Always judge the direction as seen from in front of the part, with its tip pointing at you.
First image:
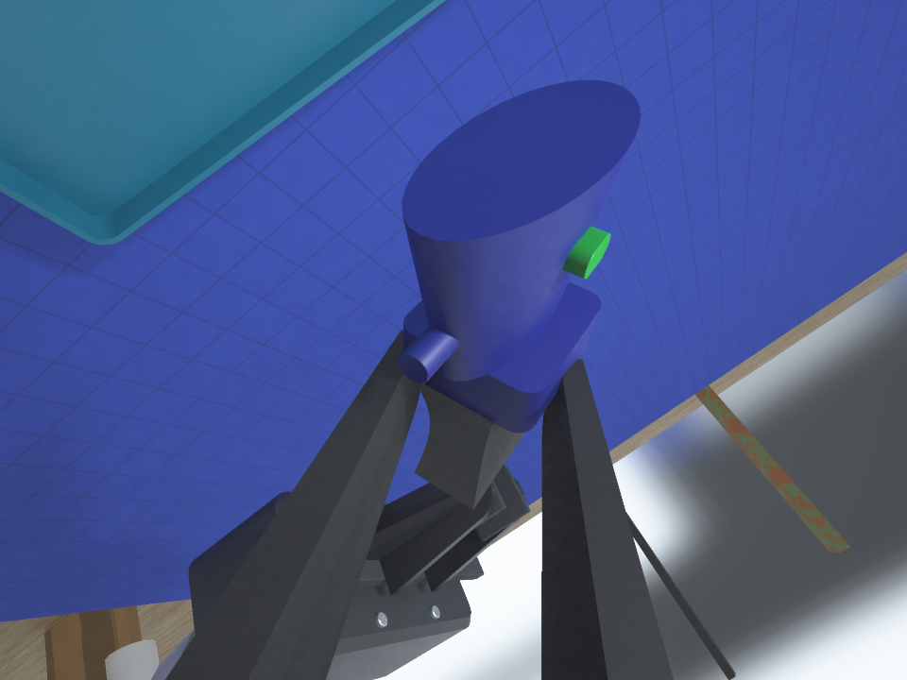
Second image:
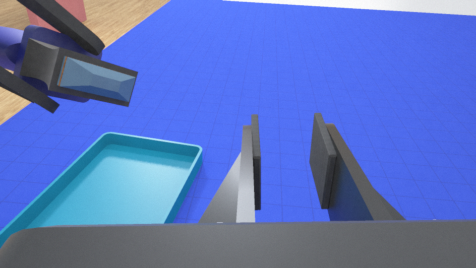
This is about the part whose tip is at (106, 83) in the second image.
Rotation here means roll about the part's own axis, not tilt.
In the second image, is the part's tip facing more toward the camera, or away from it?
toward

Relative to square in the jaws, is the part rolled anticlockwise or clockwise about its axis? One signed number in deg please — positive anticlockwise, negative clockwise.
23.2

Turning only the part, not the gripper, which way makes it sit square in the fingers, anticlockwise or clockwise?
clockwise
